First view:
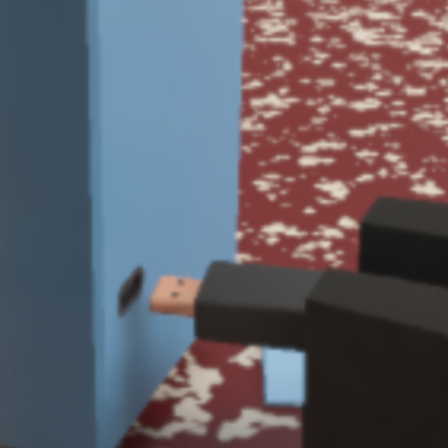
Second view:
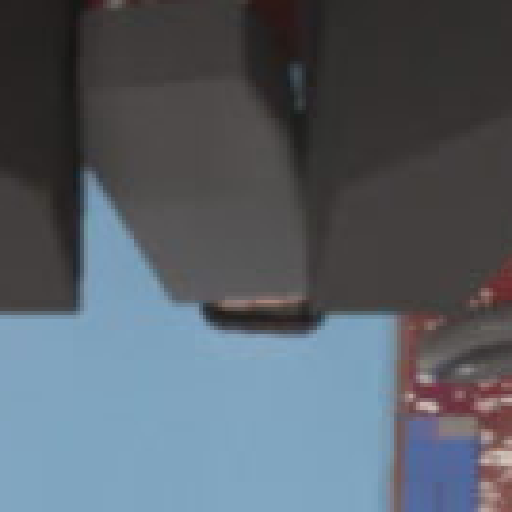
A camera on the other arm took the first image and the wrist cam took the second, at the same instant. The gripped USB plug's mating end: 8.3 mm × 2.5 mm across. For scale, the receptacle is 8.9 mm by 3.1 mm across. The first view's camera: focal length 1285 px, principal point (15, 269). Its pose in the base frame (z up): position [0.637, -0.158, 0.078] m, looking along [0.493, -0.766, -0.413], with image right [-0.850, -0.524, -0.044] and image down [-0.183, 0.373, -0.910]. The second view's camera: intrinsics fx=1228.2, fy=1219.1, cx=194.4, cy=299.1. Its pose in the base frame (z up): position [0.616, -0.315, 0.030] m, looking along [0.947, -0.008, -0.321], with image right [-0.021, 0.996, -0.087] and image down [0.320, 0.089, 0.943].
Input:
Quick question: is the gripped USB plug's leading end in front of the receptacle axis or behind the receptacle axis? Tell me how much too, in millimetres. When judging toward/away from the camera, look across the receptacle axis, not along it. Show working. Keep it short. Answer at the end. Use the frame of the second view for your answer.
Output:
The second view: tip at (259, 290), receptacle at (263, 304)
The first view: tip at (155, 293), receptacle at (130, 291)
Let g be the gap along the axis, d the offset away from the second view's camera, and s the offset to the right in the second view
s ≈ -0.2 mm
In the second view it looks 1.2 mm out along the axis: 0.33 g + 0.95 d = 1.2
In the first view it looks 3.6 mm out along the axis: 0.95 g + 0.19 d - 0.26 s = 3.6
Solving: g = 3.7 mm, d = 0.0 mm
Answer: 0.0 mm

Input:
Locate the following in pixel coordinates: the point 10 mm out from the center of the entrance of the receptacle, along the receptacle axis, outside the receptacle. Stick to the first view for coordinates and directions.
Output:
(195, 301)

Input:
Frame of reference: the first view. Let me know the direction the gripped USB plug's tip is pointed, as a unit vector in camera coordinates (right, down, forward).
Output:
[-0.94, -0.10, 0.33]

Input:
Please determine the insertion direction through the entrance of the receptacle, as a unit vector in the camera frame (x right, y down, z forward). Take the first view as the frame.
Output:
[-0.90, -0.14, 0.41]

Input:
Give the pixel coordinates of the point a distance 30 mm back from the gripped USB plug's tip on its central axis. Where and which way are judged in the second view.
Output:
(192, 123)

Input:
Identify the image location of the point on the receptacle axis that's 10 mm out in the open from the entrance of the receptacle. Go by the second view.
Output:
(259, 263)

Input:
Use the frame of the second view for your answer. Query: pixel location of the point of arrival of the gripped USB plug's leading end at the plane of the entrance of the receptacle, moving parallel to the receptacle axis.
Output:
(261, 305)

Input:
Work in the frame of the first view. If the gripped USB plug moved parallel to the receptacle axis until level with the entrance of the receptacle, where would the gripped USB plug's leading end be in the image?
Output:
(131, 290)

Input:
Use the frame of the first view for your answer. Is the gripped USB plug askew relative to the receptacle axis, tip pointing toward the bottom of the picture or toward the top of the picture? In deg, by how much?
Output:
down, 3°
